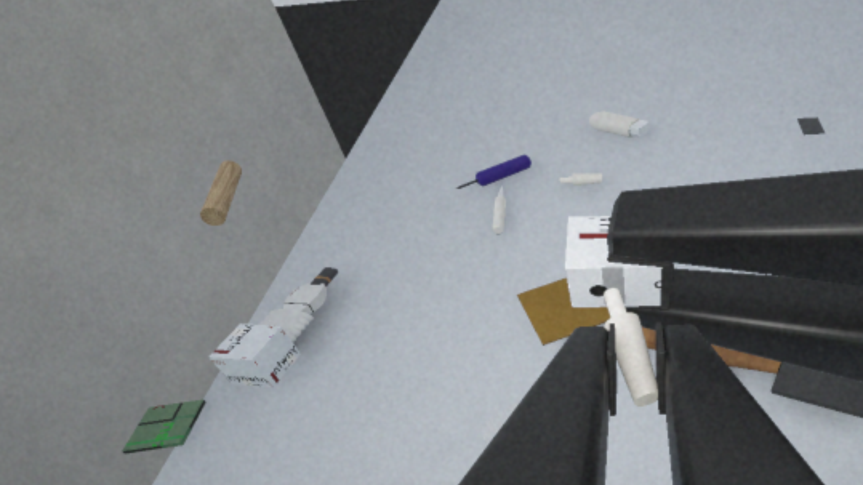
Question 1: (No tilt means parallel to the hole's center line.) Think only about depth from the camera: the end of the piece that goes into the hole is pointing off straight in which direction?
Toward the camera

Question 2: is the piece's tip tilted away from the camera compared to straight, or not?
no

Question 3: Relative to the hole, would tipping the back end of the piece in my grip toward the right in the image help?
No

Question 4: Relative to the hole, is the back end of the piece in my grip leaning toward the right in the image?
Yes

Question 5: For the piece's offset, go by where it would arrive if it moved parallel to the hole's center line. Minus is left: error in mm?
3.0 mm

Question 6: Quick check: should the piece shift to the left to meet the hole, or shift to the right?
It should shift to the left.

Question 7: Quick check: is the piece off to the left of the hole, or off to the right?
It's off to the right.
